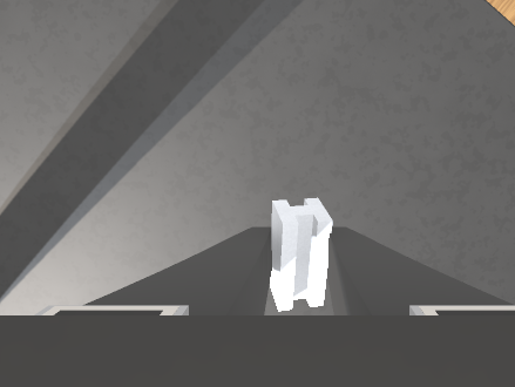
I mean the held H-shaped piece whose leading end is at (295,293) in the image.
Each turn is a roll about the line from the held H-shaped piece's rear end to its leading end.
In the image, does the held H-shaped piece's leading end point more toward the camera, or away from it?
away

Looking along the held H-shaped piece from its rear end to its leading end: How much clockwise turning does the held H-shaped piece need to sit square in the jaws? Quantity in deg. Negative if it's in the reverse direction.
15
